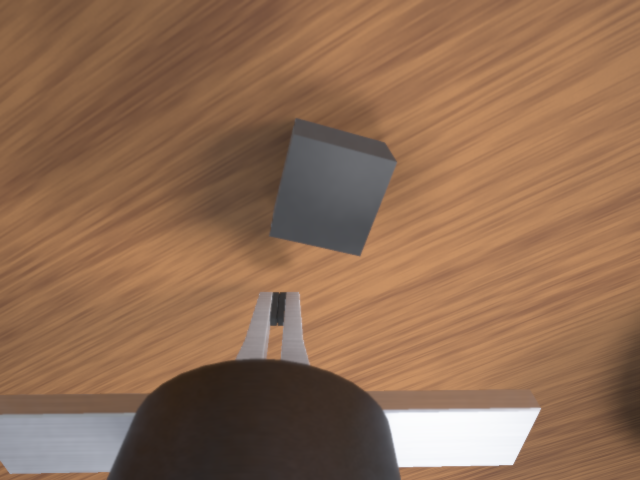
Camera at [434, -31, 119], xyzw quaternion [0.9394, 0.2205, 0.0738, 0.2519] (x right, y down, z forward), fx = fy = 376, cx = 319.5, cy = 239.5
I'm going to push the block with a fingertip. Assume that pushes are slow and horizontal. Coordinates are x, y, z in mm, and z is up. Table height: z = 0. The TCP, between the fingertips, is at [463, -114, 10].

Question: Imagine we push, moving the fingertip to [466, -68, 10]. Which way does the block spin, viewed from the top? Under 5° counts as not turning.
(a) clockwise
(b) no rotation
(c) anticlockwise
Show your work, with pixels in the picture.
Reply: The push goes from [279, 295] to [349, 194].
In the picture, it goes mostly up.
The center of mass is at [328, 188].
The push's line passes right of the center of mass.
Pushing up, right of the center of mass, turns it counterclockwise.
Answer: c

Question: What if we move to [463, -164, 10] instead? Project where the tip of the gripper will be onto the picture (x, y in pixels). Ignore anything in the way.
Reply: [232, 378]

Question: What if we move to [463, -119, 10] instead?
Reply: [274, 304]

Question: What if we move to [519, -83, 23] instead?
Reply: [467, 309]
